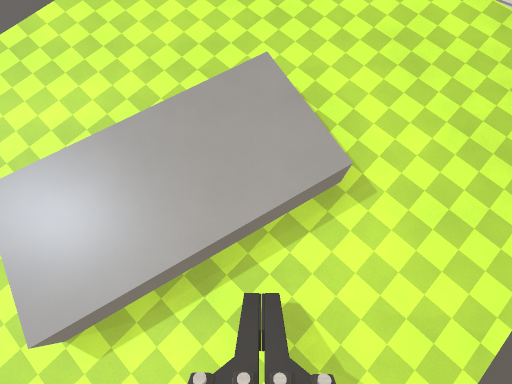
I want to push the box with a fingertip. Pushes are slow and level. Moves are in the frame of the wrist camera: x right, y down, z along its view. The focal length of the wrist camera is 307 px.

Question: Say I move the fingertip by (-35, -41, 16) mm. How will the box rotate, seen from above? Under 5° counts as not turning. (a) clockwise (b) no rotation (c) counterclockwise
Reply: b
